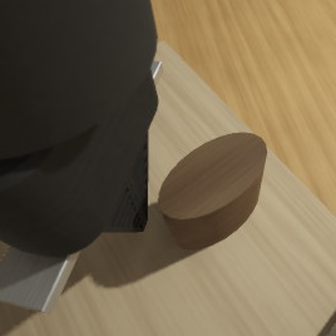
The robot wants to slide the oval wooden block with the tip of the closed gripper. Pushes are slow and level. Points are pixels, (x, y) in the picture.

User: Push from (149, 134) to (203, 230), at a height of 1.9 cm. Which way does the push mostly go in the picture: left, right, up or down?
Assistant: down

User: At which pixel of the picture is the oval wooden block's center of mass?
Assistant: (216, 193)

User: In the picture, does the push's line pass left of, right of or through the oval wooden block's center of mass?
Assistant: Left of it

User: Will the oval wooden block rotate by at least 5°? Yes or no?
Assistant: Yes
